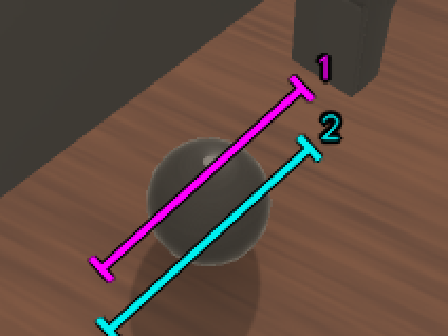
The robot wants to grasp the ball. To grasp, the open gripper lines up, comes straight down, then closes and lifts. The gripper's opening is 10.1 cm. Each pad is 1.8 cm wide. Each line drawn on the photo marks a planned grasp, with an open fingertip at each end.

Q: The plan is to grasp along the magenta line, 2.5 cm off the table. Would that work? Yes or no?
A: Yes
